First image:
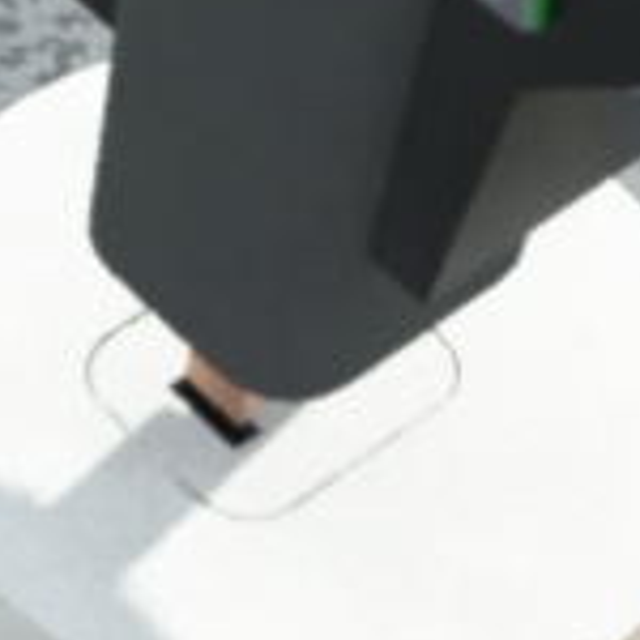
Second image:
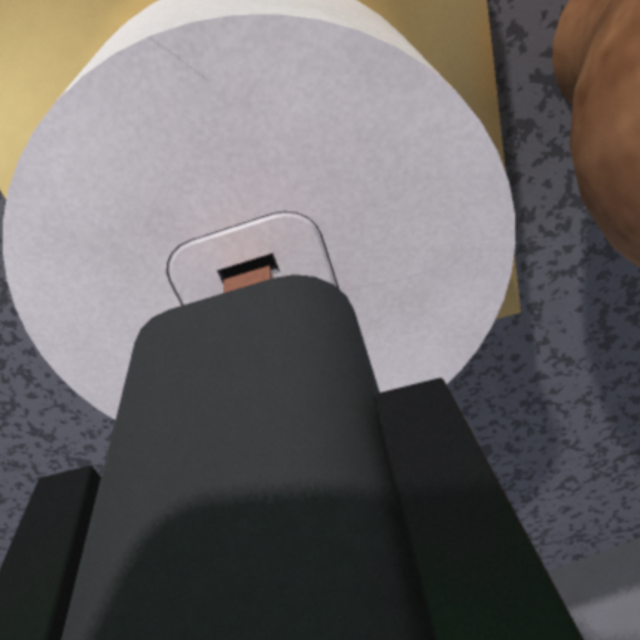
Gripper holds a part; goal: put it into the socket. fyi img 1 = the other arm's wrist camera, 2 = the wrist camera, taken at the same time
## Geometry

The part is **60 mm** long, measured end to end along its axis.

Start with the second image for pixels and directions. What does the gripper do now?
It's lined up and straight, so guide it straight in.
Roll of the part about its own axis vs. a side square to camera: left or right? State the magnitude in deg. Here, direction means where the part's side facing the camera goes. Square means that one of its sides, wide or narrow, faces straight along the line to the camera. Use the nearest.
Left, 17.3°
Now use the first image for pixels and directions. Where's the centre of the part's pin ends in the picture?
[276, 358]
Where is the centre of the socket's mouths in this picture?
[273, 369]
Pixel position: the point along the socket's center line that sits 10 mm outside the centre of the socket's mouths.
[291, 290]
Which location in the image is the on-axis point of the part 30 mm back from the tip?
[337, 101]
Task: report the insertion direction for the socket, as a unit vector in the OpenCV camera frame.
[-0.05, 0.62, 0.78]
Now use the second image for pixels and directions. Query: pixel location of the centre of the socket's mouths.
[263, 307]
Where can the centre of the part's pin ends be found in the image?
[263, 312]
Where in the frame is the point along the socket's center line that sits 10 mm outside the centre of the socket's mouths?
[265, 353]
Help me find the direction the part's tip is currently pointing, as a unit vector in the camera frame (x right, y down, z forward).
[0.01, -0.60, 0.80]
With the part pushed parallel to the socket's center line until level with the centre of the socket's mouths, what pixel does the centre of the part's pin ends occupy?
[263, 307]
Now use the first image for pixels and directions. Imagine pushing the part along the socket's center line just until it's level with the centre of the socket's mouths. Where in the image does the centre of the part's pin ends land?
[274, 368]
